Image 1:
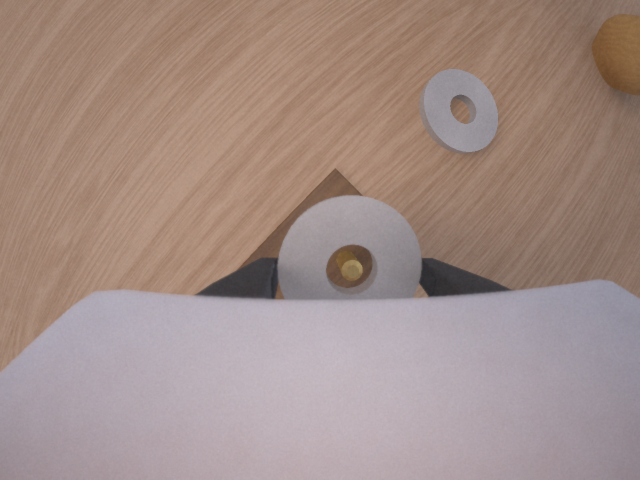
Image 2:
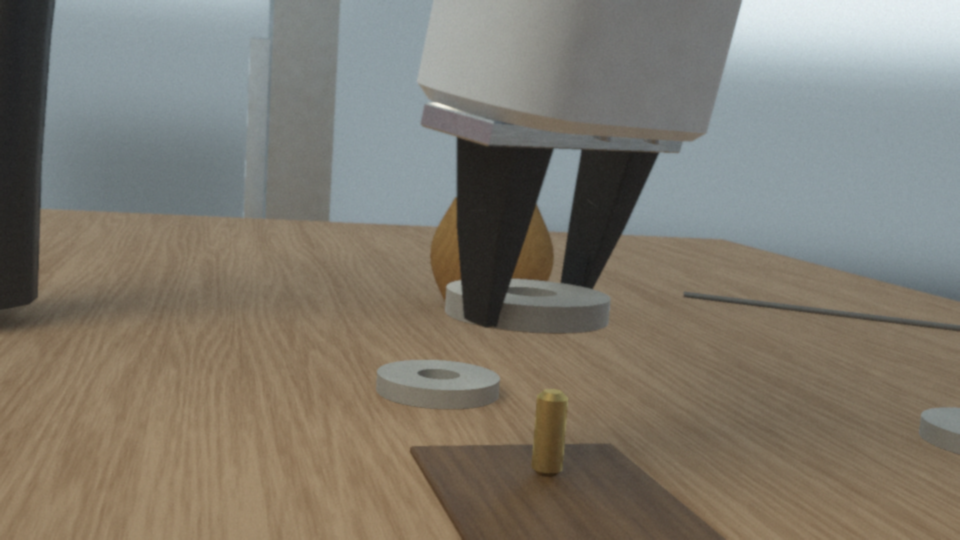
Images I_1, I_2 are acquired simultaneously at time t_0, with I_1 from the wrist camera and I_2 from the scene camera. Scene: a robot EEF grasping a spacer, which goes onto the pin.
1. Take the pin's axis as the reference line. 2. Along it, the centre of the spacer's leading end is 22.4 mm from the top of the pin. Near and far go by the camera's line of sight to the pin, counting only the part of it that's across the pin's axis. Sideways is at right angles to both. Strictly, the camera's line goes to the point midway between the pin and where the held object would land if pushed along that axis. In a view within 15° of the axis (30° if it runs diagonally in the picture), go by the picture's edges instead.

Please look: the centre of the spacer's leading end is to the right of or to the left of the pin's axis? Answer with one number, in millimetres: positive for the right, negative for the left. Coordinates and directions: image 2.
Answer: -10
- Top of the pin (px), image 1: (352, 271)
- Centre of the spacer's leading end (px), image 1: (348, 264)
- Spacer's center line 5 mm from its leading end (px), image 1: (350, 268)
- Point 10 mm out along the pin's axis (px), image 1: (356, 277)
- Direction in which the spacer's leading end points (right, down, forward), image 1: [-0.04, -0.12, 0.99]
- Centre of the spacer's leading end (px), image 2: (526, 316)
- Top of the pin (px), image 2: (553, 391)
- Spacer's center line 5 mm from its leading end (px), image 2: (527, 300)
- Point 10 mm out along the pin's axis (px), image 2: (555, 359)
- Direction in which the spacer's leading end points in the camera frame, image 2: [-0.07, 0.99, 0.13]
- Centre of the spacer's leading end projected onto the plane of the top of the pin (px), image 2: (520, 389)
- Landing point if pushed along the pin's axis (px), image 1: (341, 252)
